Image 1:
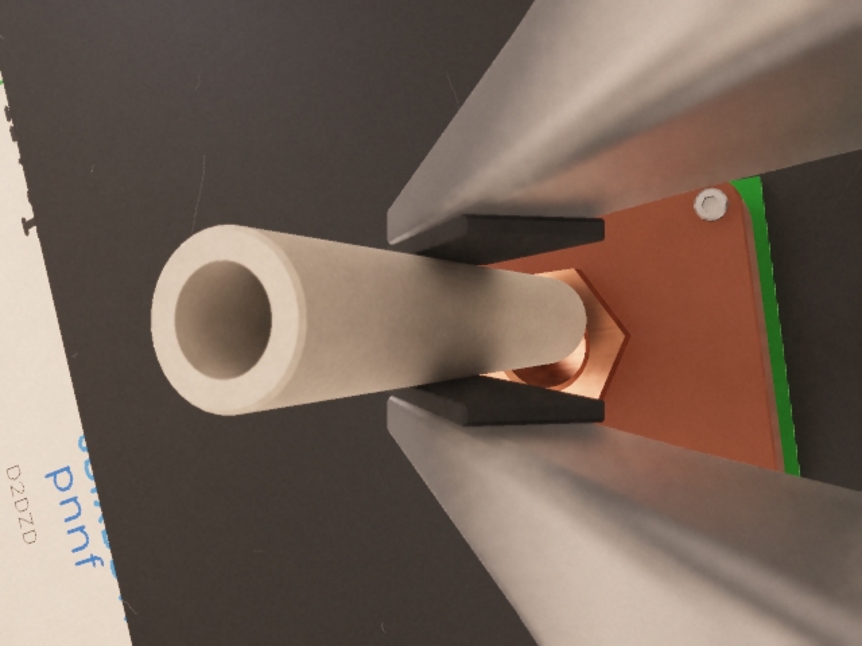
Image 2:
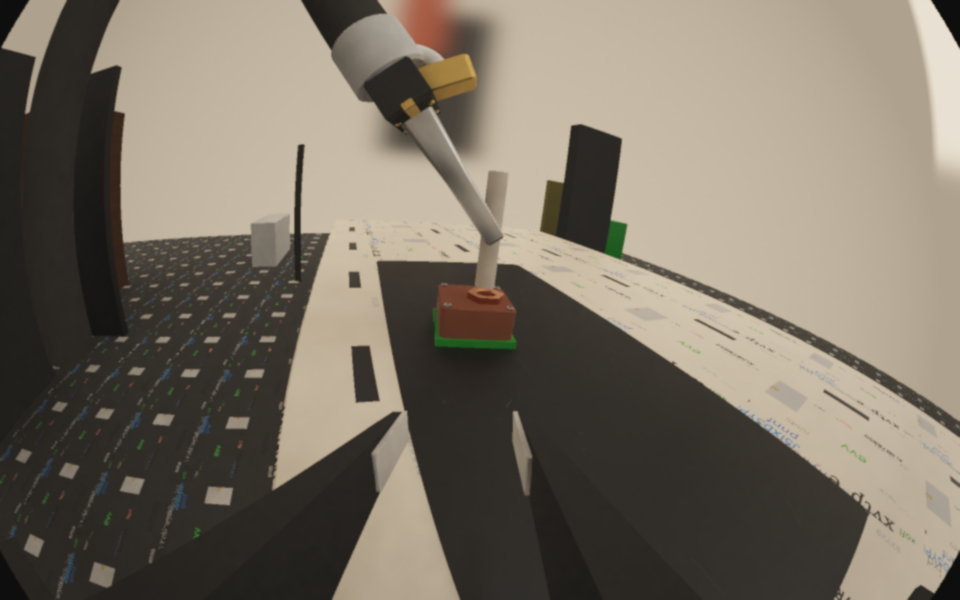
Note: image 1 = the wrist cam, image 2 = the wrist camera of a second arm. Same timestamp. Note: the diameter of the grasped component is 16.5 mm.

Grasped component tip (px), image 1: [543, 320]
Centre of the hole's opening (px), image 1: [541, 345]
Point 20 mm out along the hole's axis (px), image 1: [509, 348]
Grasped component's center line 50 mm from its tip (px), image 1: [437, 320]
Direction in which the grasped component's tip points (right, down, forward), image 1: [0.41, 0.00, 0.91]
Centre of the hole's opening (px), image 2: [486, 292]
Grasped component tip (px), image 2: [484, 285]
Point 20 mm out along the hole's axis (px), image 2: [488, 270]
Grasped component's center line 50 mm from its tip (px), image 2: [491, 227]
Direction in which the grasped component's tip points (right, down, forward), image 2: [-0.11, 0.94, 0.32]
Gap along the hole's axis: 8 mm
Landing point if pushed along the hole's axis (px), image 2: [483, 294]
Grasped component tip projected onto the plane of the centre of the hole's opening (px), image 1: [554, 320]
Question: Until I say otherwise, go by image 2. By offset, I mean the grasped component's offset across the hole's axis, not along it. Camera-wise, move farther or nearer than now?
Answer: Farther
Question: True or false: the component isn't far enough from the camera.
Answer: True
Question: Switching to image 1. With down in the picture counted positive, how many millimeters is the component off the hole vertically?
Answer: -5 mm
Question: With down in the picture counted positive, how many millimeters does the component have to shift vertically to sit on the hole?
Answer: 5 mm
